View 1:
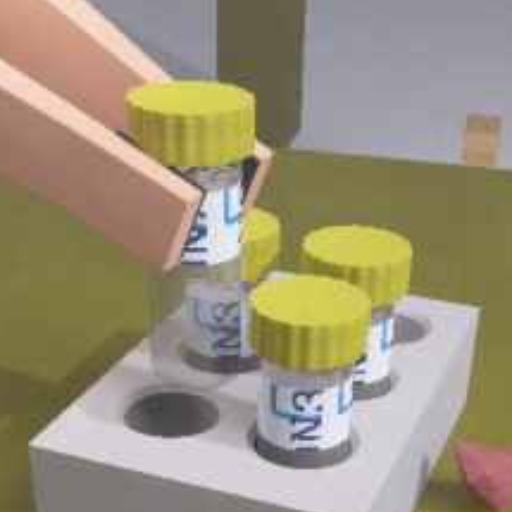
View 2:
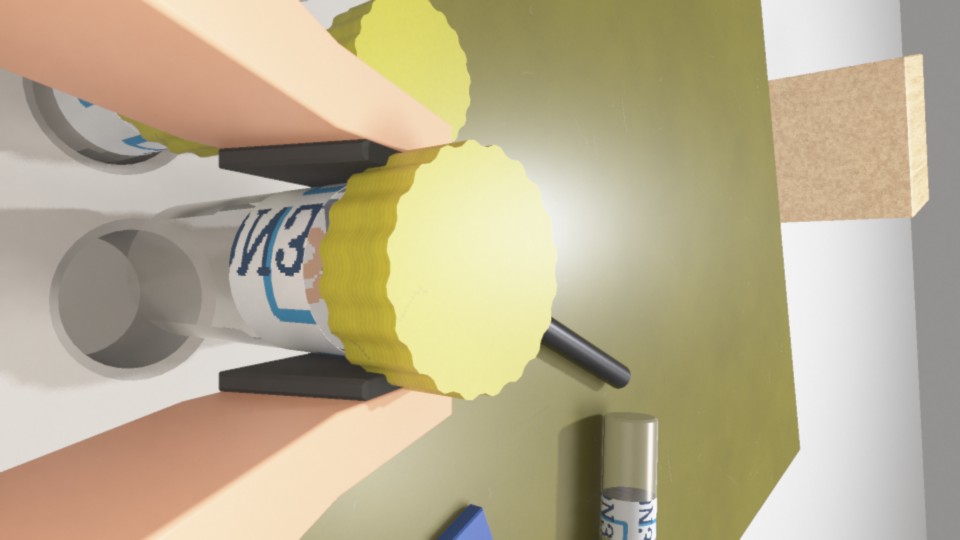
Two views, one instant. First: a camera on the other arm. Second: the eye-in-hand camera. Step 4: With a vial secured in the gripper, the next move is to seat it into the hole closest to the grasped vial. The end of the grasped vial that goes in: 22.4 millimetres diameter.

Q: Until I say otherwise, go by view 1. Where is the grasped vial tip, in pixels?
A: (196, 370)
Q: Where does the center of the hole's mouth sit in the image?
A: (172, 409)
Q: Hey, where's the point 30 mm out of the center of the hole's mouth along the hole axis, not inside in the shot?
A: (167, 300)
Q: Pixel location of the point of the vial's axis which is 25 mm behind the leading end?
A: (194, 277)
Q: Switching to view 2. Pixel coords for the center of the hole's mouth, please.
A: (140, 299)
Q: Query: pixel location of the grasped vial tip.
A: (191, 270)
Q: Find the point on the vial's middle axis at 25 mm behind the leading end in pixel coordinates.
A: (273, 270)
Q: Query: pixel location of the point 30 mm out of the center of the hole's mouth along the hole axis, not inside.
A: (227, 304)
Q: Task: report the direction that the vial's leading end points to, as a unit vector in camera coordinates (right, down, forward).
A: [-0.75, 0.00, 0.66]
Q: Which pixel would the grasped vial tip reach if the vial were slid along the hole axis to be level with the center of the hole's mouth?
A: (165, 270)
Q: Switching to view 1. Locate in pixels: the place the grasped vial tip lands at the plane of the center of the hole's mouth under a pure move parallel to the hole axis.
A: (197, 404)
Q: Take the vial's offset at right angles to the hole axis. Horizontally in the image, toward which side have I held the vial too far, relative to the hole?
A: The right.
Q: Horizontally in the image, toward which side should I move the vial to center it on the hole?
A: The left.
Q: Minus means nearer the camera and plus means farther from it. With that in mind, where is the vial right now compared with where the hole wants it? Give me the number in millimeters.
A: +2.0 mm
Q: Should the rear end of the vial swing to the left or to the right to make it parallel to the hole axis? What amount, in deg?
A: 0°
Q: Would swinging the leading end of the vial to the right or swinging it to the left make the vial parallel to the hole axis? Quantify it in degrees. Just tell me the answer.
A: 0°
